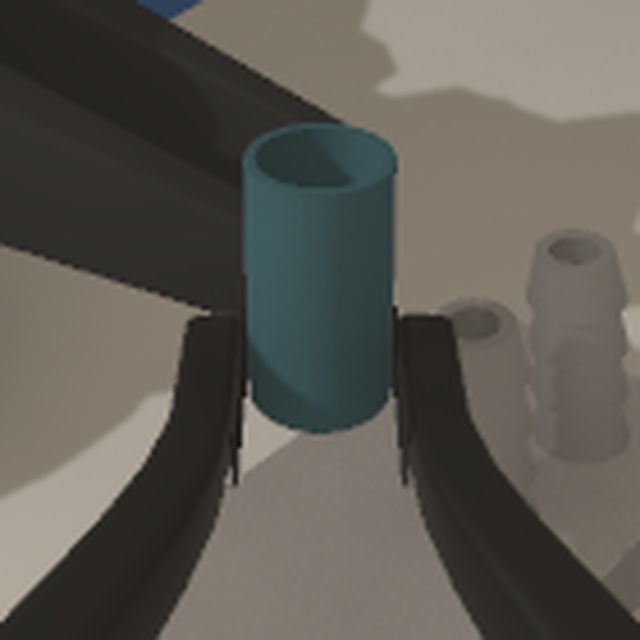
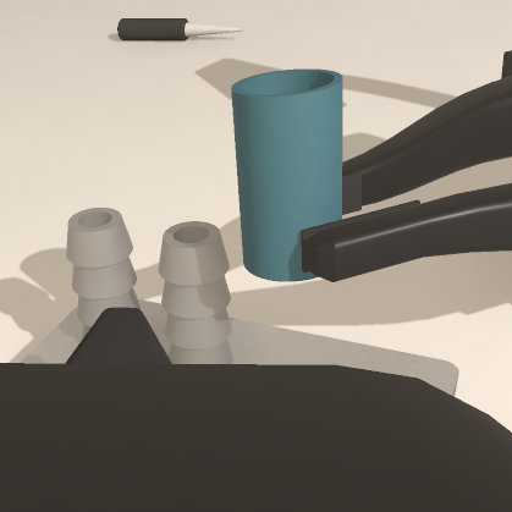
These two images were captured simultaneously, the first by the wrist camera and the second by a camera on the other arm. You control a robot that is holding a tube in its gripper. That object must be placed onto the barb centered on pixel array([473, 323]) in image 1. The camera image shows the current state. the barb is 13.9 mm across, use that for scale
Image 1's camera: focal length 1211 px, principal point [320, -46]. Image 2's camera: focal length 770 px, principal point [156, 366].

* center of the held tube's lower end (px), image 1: [320, 386]
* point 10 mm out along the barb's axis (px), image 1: [469, 253]
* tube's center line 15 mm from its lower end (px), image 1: [320, 273]
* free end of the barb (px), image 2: [191, 234]
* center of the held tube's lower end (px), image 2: [292, 260]
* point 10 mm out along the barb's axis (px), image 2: [187, 184]
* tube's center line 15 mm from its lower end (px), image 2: [289, 175]
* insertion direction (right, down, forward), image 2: [0.09, 0.79, 0.60]
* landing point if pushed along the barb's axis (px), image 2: [292, 265]
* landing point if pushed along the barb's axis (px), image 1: [320, 393]

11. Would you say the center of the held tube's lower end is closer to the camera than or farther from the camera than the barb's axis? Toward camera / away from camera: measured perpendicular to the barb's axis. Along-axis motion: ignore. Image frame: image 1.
closer

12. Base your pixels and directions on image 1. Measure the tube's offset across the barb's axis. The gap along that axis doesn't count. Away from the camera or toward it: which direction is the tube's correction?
Away from the camera.

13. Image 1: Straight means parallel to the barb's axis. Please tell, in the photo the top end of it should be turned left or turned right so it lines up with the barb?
left

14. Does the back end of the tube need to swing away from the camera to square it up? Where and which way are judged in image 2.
No

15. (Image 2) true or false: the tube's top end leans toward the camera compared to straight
false
